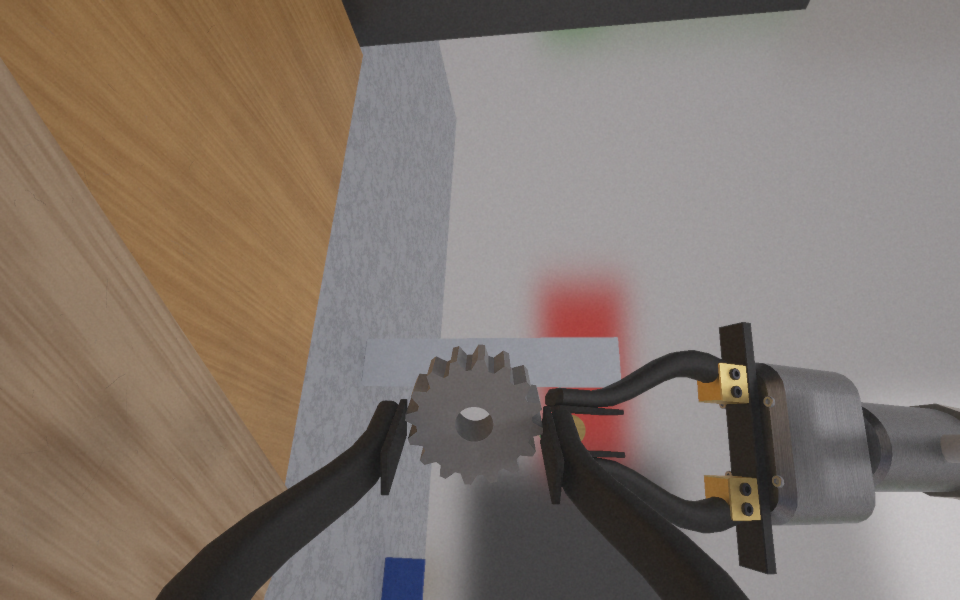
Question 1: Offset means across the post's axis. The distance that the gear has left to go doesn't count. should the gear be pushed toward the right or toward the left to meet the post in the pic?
toward the right

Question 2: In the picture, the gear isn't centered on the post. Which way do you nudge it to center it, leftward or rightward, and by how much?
Rightward, 32.4 mm

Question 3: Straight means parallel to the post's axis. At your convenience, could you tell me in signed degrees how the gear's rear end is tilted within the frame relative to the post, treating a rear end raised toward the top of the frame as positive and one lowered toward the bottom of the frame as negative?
-30°

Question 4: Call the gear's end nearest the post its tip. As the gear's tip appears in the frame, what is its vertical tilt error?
Tip tilted up

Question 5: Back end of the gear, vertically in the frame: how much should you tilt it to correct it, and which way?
30°, up

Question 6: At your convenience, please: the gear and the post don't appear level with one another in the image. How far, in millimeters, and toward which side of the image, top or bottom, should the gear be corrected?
Toward the bottom, 8.0 mm
